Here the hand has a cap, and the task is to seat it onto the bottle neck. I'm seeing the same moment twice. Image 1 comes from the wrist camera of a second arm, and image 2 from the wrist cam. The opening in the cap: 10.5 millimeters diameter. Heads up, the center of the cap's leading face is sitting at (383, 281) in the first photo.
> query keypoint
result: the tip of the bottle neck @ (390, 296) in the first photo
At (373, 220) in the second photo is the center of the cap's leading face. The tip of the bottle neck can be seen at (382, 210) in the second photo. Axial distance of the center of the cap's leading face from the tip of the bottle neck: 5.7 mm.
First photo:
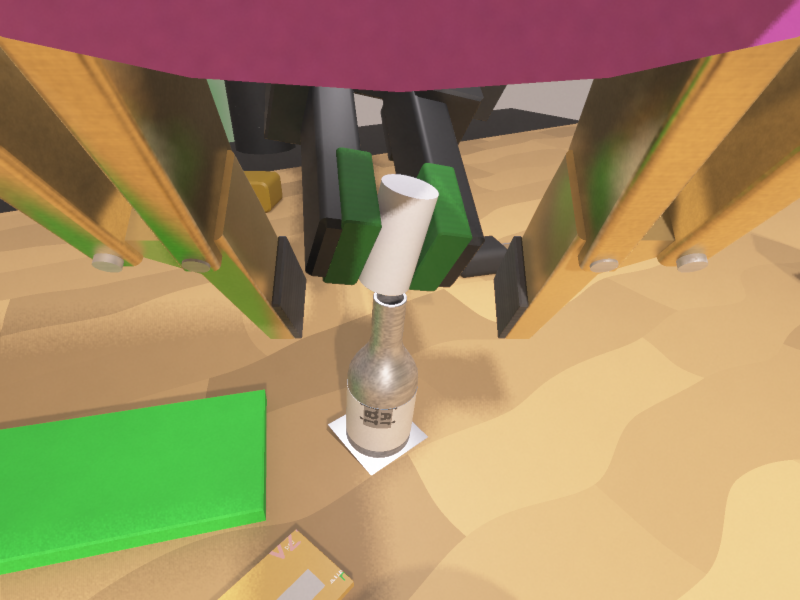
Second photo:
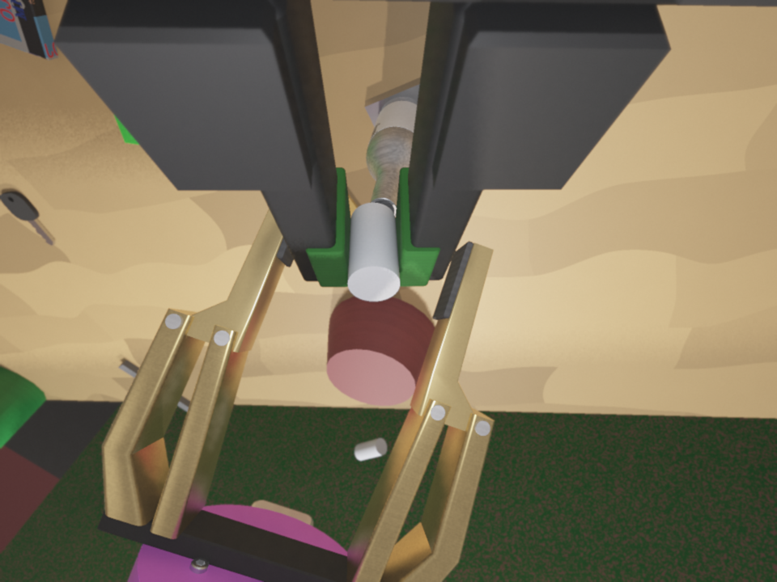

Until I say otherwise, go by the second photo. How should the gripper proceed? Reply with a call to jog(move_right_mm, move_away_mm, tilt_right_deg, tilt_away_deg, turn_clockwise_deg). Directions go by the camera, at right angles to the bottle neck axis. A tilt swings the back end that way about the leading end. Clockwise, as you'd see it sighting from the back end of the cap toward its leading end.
jog(2.3, -0.6, -10, 3, 0)
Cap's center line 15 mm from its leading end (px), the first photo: (396, 234)
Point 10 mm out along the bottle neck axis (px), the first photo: (392, 267)
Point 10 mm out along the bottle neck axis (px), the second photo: (378, 229)
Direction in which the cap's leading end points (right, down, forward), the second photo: [-0.03, -0.75, 0.66]
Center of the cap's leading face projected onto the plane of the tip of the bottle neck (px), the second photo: (376, 209)
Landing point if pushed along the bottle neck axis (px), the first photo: (382, 297)
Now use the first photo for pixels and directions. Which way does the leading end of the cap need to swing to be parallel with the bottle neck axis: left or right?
Right
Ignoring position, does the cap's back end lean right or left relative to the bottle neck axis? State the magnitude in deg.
10° right
